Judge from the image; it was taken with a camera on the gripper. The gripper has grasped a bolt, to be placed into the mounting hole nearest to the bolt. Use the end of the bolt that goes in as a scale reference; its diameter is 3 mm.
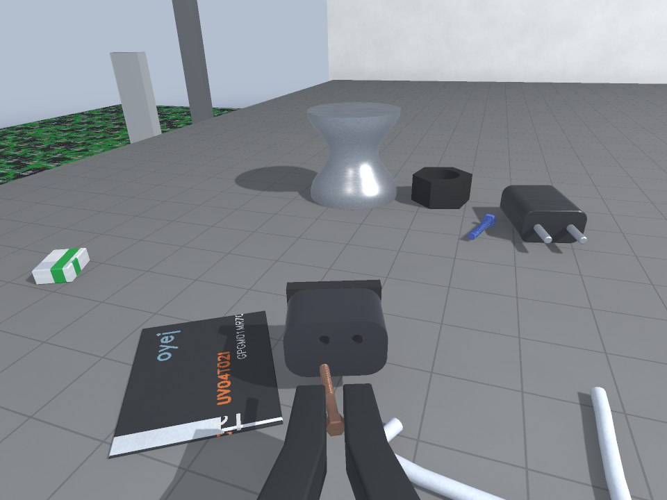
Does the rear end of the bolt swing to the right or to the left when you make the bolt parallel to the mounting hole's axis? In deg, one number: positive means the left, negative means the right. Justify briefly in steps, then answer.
Leading end at (324, 367)
20 mm back along its center line: (333, 415)
If it were straight, that would be at (324, 421)
The difference has a component of 9.2 px to the right
At about 3.83 px/mm, that's 9.2 / 3.83 = 2.4 mm
Its rear end leans asin(2.4 / 20) = 7° that way, so its leading end points to the left
So: 7

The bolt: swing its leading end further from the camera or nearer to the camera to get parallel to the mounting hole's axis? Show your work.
Leading end at (324, 367)
20 mm back along its center line: (333, 415)
If it were straight, that would be at (324, 421)
The difference has a component of 4.7 px nearer to the camera
At about 2.73 px/mm, that's 4.7 / 2.73 = 1.7 mm
Its rear end leans asin(1.7 / 20) = 5° that way, so its leading end points further from the camera
So: nearer

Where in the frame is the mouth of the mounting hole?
(324, 340)

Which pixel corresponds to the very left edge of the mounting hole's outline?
(318, 340)

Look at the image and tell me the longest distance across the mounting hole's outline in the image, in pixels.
12 px

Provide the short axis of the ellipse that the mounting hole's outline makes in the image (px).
9 px

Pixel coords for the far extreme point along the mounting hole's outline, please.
(324, 345)

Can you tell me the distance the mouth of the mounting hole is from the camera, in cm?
14.6 cm

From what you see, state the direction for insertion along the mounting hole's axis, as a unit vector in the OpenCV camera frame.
[-0.02, -0.45, 0.89]

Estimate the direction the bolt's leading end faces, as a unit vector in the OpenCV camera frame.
[-0.14, -0.37, 0.92]

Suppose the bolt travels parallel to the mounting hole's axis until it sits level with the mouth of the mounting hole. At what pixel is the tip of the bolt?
(324, 338)
